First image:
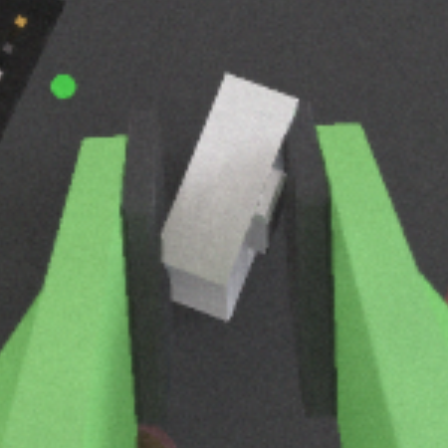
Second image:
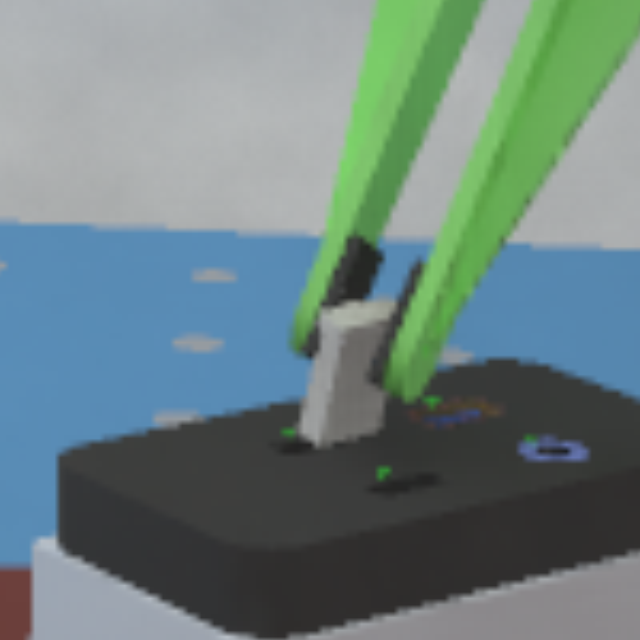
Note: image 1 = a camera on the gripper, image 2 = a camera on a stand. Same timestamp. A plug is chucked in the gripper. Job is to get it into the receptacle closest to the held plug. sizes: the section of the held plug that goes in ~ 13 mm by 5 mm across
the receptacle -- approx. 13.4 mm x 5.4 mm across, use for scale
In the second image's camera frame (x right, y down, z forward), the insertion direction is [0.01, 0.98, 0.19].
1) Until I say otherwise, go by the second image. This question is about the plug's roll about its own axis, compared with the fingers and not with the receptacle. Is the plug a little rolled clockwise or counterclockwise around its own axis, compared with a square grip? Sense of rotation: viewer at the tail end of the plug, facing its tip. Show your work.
Across its tip, its midline runs from x=327, y=424 to x=348, y=440
Square in the fingers, that would run from x=324, y=426 to x=351, y=438
So it's rolled about 24° clockwise
Answer: Clockwise
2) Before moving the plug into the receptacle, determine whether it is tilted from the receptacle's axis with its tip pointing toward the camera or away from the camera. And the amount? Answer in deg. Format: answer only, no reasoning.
13 deg away
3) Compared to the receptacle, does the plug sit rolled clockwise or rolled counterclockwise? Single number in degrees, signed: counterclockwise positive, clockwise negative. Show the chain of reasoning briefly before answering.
Across its tip, its midline runs from x=327, y=424 to x=348, y=440
Matched to the receptacle, that would run from x=328, y=424 to x=347, y=440
So it's rolled about 2° counterclockwise
Answer: 2
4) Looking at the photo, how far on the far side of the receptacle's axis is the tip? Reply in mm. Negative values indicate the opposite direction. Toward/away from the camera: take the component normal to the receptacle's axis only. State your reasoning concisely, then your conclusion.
The second image: tip at x=337, y=432, receptacle at x=311, y=444
The first image: tip at x=228, y=239, receptacle at x=251, y=179
Let g be the gap along the axis, d the offset away from the second image's camera, and s the offset to the right in the second image
s ≈ 4.3 mm
In the second image it looks 2.0 mm out along the axis: 0.95 g + 0.31 d = 2.0
In the first image it looks 3.9 mm across the axis (down is positive): 1.0 d + 0.04 s = 3.9
Solving: g = 0.9 mm, d = 3.7 mm
Answer: 3.7
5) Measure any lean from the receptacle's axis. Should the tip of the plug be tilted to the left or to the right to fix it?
The tip should be tilted to the right.
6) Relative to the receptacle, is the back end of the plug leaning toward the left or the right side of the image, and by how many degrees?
Toward the right side, 10 degrees
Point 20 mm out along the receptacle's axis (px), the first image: x=320, y=151
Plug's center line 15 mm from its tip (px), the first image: x=226, y=201
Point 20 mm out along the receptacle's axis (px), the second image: x=313, y=325
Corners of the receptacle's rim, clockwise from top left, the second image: x=267, y=446, x=332, y=432, x=354, y=441, x=289, y=455
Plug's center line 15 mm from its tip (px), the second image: x=355, y=353
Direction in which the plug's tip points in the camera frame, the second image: [-0.12, 0.90, 0.42]
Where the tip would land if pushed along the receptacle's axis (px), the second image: x=337, y=437
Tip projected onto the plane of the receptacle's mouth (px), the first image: x=226, y=240
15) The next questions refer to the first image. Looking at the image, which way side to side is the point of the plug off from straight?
Right
